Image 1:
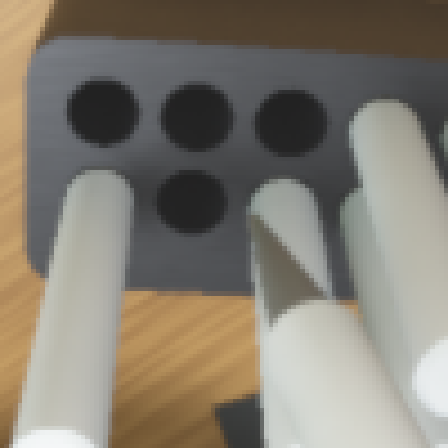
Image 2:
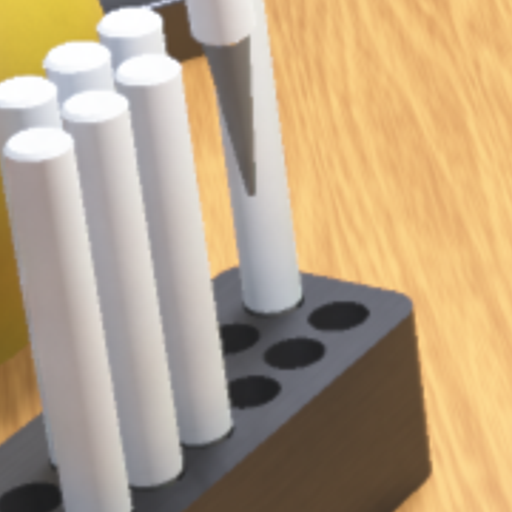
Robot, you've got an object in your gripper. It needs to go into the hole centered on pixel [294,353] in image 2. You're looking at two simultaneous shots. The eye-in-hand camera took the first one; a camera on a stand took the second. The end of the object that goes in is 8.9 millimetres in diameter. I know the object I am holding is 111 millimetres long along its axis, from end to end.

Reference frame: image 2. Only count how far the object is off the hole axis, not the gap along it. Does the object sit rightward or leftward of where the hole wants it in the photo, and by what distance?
Leftward, 3.9 mm

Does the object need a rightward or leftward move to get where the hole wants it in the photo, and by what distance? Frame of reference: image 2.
Rightward, 3.9 mm

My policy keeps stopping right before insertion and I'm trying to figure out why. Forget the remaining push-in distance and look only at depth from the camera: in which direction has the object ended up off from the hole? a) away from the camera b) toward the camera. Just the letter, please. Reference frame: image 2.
b

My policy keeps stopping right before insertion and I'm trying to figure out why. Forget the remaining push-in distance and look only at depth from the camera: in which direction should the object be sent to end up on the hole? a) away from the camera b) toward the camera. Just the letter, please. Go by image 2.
a

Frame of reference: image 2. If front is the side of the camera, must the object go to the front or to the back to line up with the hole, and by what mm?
To the back, 6.8 mm.

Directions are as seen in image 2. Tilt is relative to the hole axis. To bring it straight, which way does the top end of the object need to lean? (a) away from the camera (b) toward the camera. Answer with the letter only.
a

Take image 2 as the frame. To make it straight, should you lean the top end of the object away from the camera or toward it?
away
